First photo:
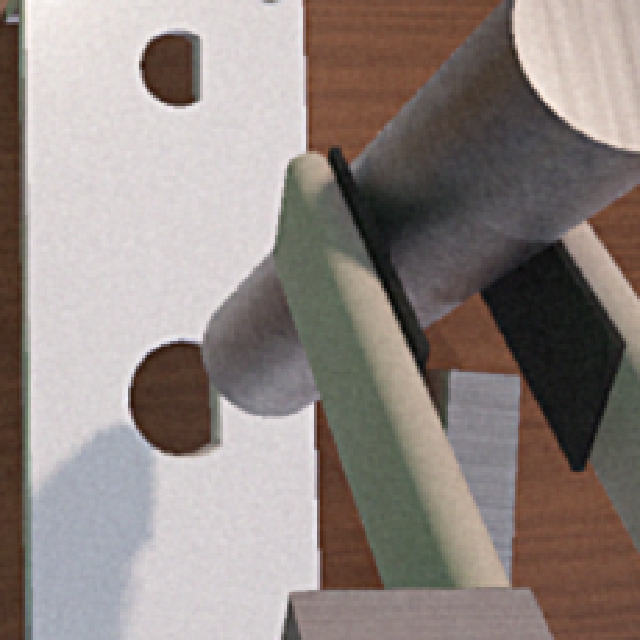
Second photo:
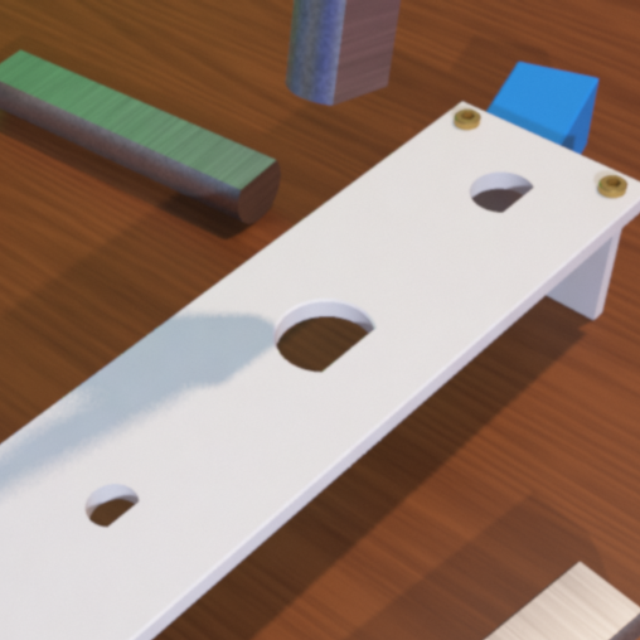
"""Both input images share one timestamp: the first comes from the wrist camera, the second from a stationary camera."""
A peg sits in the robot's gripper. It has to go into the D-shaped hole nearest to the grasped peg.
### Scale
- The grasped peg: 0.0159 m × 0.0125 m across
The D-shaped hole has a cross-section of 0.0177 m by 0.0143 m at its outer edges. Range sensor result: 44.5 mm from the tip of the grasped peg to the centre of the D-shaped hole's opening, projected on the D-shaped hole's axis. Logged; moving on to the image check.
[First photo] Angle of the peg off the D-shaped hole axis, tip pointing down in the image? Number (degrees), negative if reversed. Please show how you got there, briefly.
Tip at (266, 353)
50 mm back along its center line: (426, 215)
If it were straight, that would be at (475, 362)
The difference has a component of 142.4 px up in the image
At about 11.37 px/mm, that's 142.4 / 11.37 = 12.5 mm
Its rear end leans asin(12.5 / 50) = 14° that way, so its tip points down in the image
Answer: 14
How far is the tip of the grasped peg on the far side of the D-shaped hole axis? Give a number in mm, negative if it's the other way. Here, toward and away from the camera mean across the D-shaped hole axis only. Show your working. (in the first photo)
The first photo: tip at (266, 353), D-shaped hole at (184, 398)
The second photo: tip at (337, 86), D-shaped hole at (324, 334)
Let g be the gap along the axis, d the offset away from the first photo's camera, and s the offset downward in the first photo
s ≈ -7.1 mm
In the first photo it looks 9.0 mm out along the axis: 0.31 g + 0.95 d + 0.05 s = 9.0
In the second photo it looks 37.4 mm out along the axis: 0.71 g - 0.52 d - 0.47 s = 37.4
Solving: g = 44.5 mm, d = -4.7 mm
Answer: -4.7
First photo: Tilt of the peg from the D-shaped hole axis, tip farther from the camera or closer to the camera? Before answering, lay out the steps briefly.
Tip at (266, 353)
50 mm back along its center line: (426, 215)
If it were straight, that would be at (475, 362)
The difference has a component of 47.2 px closer to the camera
At about 10.68 px/mm, that's 47.2 / 10.68 = 4.4 mm
Its rear end leans asin(4.4 / 50) = 5° that way, so its tip points farther from the camera
Answer: Farther
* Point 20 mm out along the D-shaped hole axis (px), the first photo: (229, 405)
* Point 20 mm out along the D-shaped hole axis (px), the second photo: (324, 247)
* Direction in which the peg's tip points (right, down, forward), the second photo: [-0.05, 0.78, 0.62]
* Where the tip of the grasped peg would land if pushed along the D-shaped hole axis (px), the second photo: (336, 302)
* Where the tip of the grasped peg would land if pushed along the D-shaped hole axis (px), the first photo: (159, 348)
